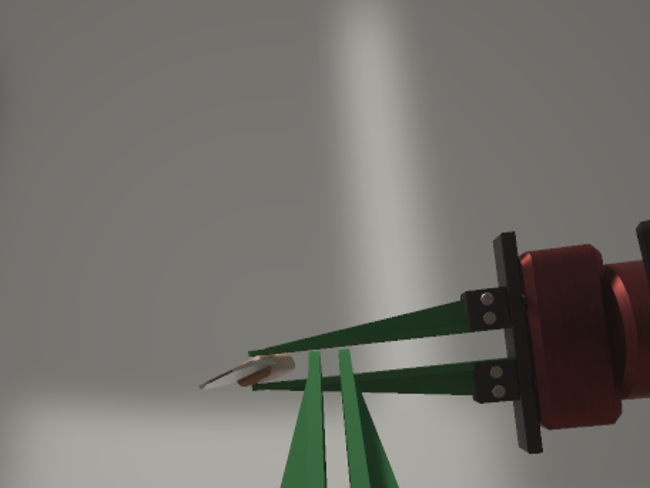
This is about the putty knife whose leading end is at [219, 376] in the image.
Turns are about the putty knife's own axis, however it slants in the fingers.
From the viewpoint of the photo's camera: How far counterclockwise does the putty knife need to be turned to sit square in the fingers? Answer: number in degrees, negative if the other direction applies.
-19

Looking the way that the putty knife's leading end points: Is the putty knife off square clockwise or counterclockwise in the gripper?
clockwise
